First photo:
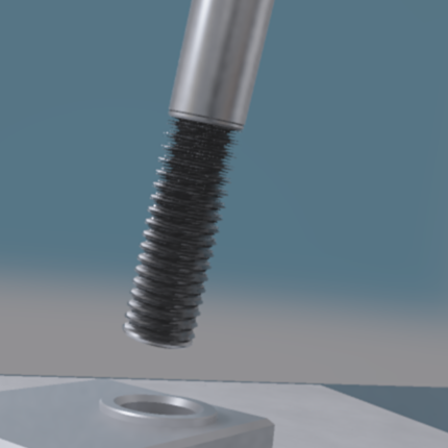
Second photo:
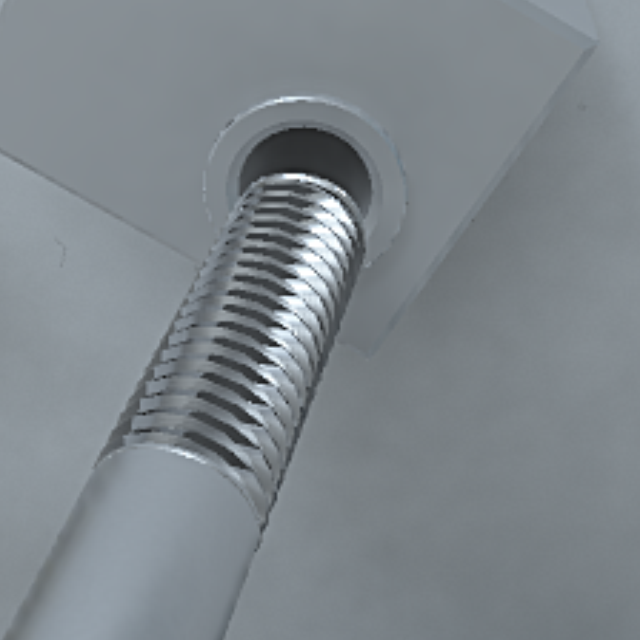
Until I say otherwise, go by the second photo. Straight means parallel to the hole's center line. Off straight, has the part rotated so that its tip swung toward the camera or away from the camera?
Toward the camera

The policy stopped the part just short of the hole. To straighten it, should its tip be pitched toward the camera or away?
Its tip should be pitched away from the camera.

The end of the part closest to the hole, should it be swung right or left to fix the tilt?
It should be swung left.

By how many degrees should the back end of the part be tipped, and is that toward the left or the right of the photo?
5°, toward the right.

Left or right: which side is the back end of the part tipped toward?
Left

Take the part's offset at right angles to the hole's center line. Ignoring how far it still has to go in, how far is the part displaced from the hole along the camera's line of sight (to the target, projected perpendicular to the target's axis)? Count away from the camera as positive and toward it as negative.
-2.5 mm

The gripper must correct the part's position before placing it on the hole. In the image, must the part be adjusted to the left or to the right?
To the left

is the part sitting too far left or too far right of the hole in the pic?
too far right
